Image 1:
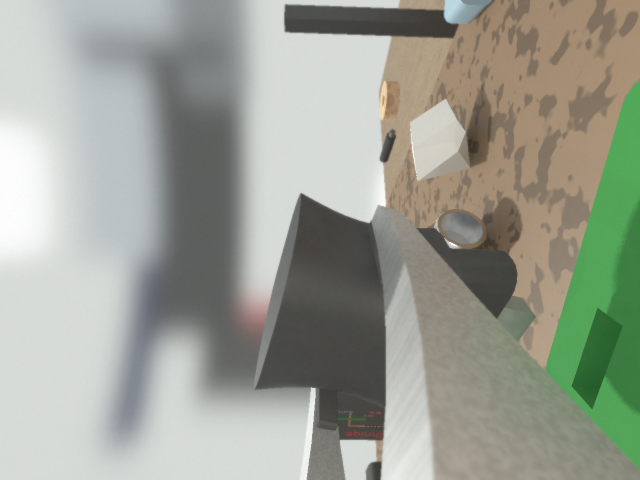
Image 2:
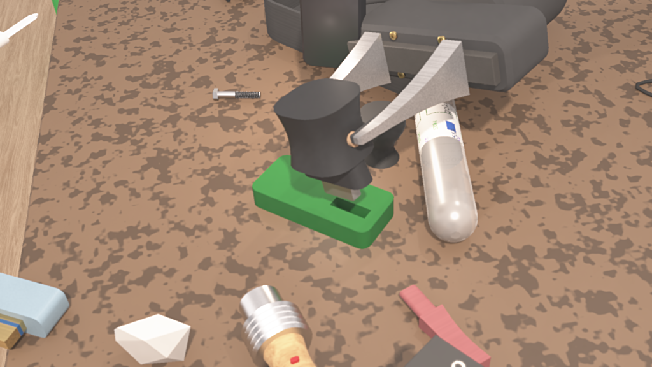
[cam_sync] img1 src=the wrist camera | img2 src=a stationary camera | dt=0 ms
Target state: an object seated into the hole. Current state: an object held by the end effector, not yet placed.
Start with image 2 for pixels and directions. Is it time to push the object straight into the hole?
No. Tilt the object's rear end 10.9 deg to the right and 9.2 deg nearer to the camera, pivoting on its tip. Roll it 8.7 deg anticlockwise, as seen from its rear end. Move the object 3.8 mm to the right and 6.7 mm further from the camera. Then slide it straight in.
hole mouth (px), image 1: (594, 358)
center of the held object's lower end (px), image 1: (508, 338)
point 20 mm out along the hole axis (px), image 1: (509, 357)
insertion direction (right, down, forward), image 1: [1.00, 0.02, 0.02]
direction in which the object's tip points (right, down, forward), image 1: [0.96, 0.24, 0.13]
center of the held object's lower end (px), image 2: (342, 194)
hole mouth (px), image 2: (350, 207)
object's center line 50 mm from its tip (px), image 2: (320, 114)
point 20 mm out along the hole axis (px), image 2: (349, 180)
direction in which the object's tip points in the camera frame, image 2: [0.24, 0.82, 0.52]
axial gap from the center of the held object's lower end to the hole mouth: 16.6 mm
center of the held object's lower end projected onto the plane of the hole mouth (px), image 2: (343, 216)
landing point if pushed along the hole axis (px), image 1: (573, 340)
